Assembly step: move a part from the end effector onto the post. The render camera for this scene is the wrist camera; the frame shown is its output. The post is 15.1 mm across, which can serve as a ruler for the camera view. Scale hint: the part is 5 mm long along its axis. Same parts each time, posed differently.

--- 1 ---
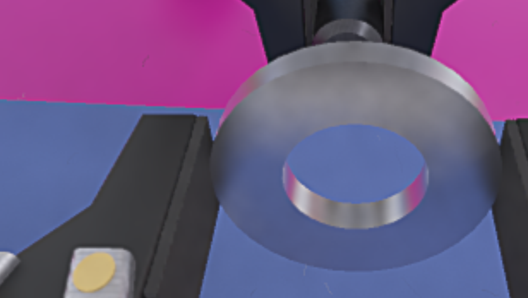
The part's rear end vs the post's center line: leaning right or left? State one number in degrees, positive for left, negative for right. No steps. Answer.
0

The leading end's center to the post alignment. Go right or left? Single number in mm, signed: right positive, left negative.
-2

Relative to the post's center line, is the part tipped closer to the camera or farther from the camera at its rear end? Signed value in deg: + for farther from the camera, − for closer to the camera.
0

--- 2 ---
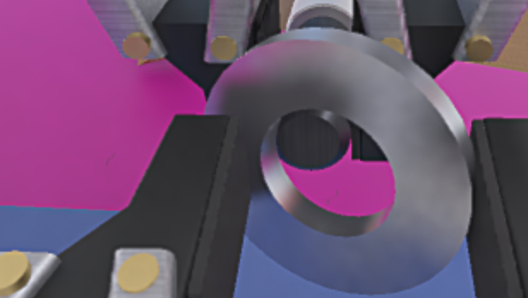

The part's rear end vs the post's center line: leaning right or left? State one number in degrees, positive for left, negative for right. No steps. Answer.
20

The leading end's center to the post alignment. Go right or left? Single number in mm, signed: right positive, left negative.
-5

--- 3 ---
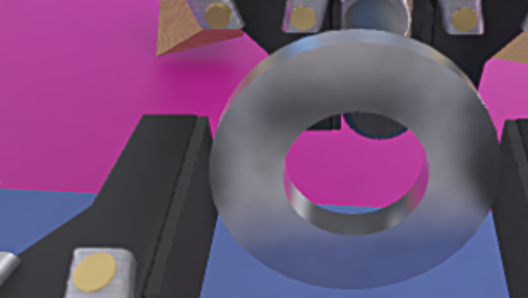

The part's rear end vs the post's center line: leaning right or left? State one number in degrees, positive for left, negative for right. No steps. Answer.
-2

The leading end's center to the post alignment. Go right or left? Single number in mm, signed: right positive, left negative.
5

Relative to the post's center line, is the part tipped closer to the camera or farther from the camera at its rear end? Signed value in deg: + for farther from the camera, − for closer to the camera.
0

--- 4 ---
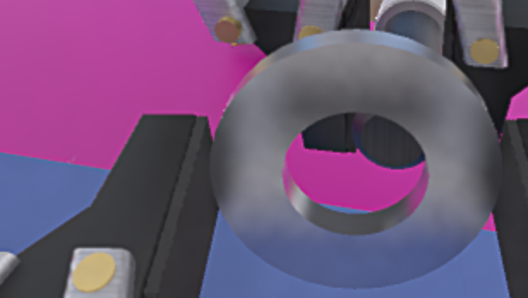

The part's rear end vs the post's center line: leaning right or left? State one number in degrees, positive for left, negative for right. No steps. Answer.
-9

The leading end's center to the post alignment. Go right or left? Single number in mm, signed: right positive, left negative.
5

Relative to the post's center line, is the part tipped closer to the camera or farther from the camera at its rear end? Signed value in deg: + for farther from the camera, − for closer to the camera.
-3

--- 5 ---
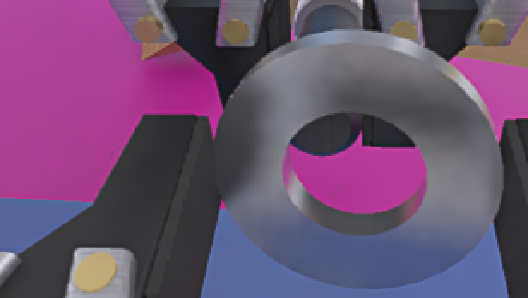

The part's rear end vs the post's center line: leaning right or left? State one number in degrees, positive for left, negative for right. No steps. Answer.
6

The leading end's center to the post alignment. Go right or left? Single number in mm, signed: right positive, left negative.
-7

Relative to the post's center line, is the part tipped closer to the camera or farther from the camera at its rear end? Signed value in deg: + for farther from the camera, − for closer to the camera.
1

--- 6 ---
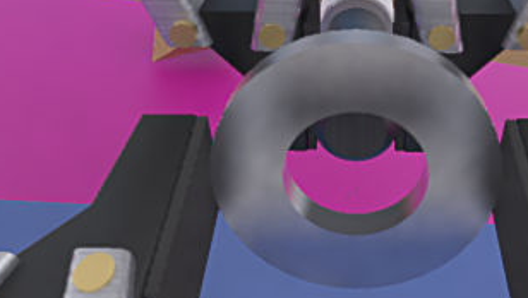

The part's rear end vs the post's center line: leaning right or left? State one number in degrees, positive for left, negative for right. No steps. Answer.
0

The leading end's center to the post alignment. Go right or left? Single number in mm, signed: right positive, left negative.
0

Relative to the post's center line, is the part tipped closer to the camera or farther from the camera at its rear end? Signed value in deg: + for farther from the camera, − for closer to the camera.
0

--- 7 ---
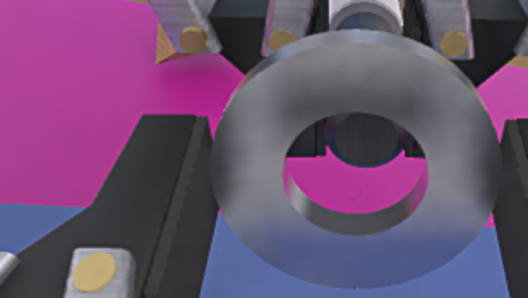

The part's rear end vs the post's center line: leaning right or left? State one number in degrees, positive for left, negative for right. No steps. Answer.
0

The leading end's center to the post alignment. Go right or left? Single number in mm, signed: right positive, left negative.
2

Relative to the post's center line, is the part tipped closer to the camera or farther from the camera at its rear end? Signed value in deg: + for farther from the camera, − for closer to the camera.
0

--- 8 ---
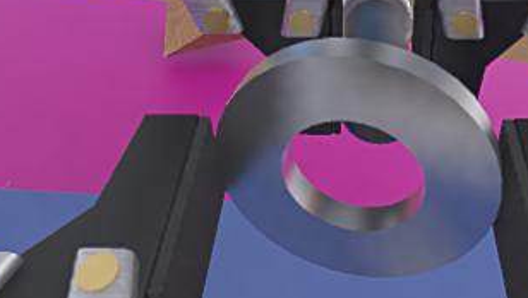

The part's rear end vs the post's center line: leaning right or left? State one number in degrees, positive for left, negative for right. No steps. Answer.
11

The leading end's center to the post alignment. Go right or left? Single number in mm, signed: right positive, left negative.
4

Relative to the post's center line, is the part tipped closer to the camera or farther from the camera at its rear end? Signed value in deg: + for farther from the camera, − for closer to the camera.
8
